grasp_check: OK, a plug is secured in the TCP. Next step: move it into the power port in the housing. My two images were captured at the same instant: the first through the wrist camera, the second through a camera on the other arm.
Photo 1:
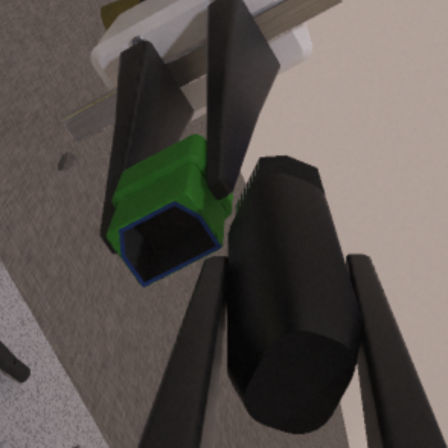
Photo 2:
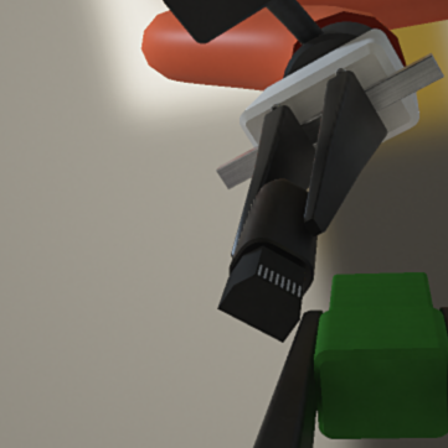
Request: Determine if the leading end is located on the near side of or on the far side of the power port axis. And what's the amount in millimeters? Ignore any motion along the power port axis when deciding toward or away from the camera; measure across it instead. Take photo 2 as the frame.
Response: Far side, 5.0 mm

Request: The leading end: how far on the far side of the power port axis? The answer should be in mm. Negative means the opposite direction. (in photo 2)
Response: +5.0

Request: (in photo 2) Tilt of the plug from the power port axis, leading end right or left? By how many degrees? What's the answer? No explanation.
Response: Right, 2.9°

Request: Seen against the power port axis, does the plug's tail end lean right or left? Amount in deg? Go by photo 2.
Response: Left, 2.9°

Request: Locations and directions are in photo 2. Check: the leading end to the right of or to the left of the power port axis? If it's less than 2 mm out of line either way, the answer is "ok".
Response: Left

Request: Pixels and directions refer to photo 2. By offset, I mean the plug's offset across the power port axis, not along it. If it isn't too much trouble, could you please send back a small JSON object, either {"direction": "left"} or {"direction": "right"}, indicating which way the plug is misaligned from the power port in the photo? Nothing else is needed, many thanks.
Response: {"direction": "left"}

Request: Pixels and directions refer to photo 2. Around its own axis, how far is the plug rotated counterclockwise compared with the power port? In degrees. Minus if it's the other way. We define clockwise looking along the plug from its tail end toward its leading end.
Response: +35.9
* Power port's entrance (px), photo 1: (164, 241)
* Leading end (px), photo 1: (273, 191)
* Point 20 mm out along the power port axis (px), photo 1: (149, 314)
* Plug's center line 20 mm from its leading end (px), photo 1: (281, 251)
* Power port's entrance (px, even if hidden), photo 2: (380, 303)
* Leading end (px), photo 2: (264, 307)
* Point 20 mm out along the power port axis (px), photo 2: (378, 250)
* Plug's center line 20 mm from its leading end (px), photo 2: (276, 253)
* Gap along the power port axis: 0.6 mm
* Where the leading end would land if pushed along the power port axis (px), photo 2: (263, 309)
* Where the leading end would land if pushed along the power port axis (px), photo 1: (273, 189)

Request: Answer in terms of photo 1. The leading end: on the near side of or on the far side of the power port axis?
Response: Near side

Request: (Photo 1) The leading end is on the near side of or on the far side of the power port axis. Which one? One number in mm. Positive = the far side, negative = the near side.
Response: -13.2
